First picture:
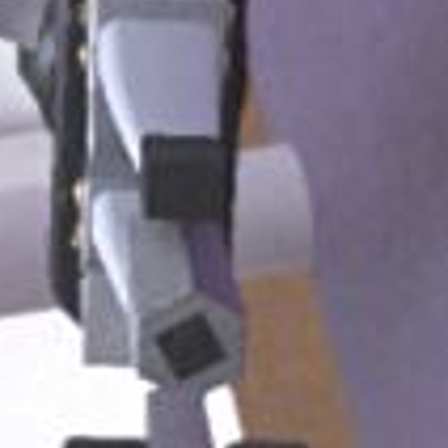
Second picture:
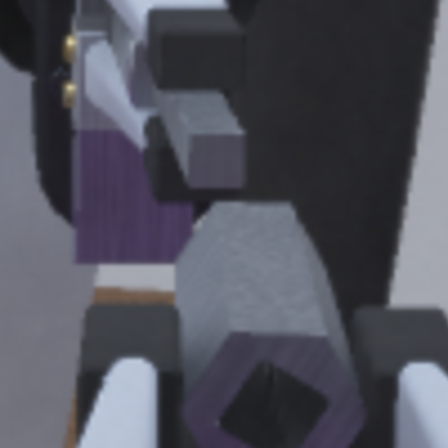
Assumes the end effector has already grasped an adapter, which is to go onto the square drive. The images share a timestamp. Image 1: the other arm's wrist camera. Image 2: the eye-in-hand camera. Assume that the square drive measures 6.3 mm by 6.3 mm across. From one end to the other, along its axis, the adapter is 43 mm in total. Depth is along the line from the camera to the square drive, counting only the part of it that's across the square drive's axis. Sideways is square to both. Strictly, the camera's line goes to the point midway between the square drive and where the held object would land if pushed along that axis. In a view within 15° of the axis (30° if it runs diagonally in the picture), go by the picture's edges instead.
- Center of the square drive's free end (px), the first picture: (173, 420)
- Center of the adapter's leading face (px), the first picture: (190, 347)
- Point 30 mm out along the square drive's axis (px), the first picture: (162, 348)
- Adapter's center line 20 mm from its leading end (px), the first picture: (180, 296)
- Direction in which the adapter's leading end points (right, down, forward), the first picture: [0.02, 0.31, -0.95]
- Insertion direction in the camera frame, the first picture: [0.01, 0.23, -0.97]
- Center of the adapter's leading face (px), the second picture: (249, 265)
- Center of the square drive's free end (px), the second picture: (216, 160)
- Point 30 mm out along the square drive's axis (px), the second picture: (251, 232)
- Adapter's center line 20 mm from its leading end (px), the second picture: (259, 326)
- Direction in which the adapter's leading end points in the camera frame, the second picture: [-0.03, -0.21, 0.98]
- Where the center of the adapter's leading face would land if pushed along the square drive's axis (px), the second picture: (215, 188)
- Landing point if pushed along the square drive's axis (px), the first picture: (205, 420)
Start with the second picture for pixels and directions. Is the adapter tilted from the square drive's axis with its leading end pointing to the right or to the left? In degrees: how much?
4.0 deg right
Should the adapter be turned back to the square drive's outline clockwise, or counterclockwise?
counterclockwise
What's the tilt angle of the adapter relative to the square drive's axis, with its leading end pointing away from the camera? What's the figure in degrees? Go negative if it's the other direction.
3.1
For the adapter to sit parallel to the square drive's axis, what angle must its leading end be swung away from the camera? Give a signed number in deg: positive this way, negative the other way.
-3.1
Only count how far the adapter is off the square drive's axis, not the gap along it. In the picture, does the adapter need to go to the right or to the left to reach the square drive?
It needs to go to the right.
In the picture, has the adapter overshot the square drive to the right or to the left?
It has overshot to the left.
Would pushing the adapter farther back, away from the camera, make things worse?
Yes
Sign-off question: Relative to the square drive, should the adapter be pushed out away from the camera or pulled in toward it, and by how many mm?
In toward the camera, 2.9 mm
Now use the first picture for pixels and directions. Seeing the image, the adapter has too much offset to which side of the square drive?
The right
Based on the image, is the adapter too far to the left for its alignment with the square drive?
No
